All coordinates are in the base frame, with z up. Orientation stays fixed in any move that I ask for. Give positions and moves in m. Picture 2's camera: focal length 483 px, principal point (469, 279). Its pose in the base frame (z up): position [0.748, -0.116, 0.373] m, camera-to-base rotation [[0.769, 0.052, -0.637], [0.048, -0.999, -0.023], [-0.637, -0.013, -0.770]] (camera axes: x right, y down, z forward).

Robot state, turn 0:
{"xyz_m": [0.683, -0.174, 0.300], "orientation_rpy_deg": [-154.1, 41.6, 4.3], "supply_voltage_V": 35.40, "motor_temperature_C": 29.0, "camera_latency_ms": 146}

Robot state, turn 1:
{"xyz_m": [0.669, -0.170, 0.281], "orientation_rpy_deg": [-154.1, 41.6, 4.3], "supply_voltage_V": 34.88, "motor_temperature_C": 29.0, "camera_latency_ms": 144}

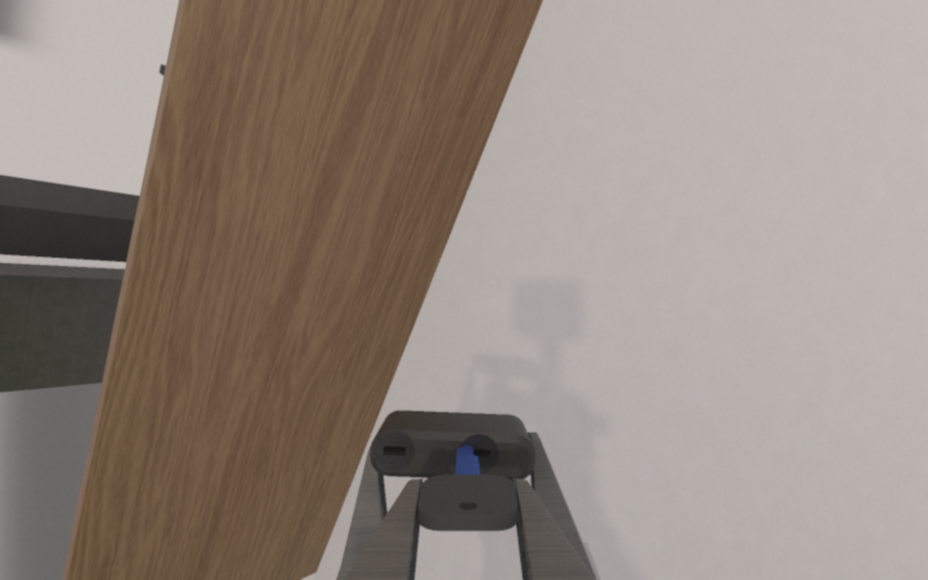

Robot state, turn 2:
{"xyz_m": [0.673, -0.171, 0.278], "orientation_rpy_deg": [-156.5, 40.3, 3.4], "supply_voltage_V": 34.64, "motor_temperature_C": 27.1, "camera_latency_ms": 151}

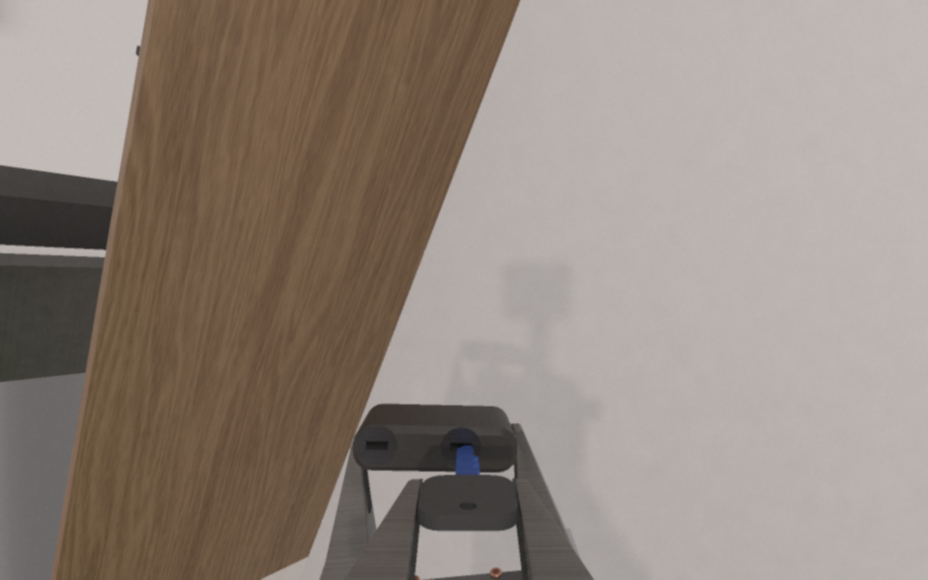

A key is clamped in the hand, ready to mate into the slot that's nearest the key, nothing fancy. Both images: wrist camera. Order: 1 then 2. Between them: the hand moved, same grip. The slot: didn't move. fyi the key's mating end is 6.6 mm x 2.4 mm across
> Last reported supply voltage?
34.64 V
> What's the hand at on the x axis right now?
0.673
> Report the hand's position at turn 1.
[0.669, -0.170, 0.281]
